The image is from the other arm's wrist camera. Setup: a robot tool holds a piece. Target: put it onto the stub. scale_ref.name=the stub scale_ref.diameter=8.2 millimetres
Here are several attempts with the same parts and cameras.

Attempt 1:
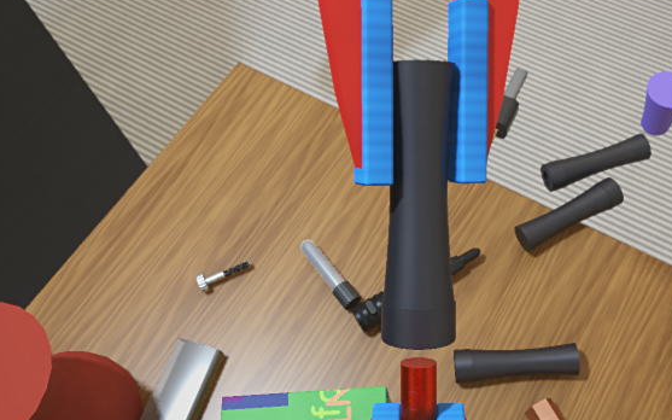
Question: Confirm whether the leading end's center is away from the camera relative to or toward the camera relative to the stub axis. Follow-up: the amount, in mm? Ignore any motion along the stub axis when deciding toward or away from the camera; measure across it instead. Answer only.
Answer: 0.0 mm

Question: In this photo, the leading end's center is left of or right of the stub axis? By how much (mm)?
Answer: 0.0 mm
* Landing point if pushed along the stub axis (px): (418, 362)
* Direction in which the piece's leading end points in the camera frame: [0.00, 1.00, 0.10]

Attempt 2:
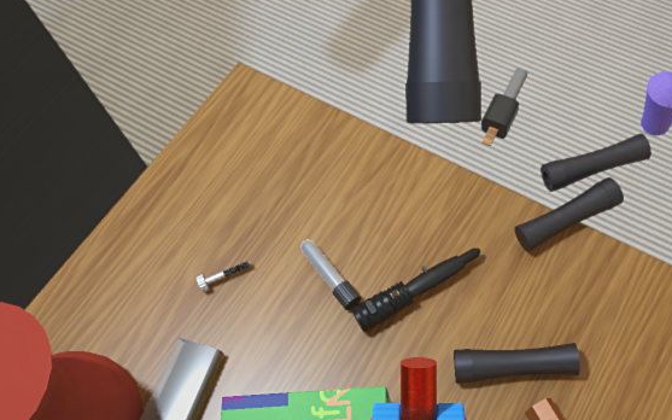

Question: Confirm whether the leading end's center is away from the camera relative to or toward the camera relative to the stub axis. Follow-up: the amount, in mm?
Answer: Away, 2.4 mm

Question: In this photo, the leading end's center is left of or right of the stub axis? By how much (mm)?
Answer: Right, 5.6 mm
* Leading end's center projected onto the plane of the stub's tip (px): (443, 359)
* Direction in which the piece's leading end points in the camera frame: [0.03, 0.99, 0.15]
